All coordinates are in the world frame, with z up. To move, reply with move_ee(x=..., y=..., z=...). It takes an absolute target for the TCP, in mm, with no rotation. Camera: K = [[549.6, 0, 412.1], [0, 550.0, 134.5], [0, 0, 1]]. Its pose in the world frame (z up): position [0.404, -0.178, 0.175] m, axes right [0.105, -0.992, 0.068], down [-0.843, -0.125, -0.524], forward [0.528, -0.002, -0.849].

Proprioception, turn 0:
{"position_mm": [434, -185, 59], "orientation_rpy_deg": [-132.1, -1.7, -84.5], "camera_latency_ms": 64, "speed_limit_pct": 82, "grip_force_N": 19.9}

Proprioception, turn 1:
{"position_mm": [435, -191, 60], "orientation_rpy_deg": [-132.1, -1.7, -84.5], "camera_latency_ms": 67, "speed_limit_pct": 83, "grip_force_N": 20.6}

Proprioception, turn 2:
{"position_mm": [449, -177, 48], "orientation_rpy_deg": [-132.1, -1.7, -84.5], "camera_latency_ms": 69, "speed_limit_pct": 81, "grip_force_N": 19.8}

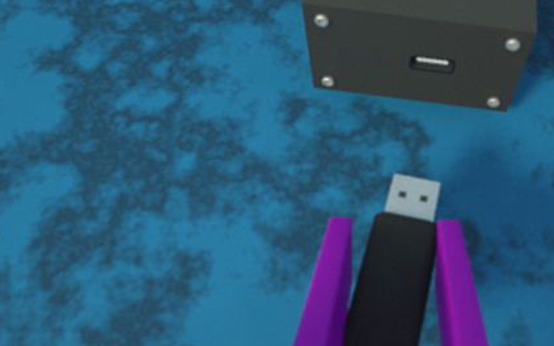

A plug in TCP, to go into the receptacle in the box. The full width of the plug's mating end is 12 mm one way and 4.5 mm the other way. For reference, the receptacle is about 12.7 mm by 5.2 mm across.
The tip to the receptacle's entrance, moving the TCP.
move_ee(x=494, y=-178, z=40)
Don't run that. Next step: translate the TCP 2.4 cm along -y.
move_ee(x=449, y=-201, z=48)
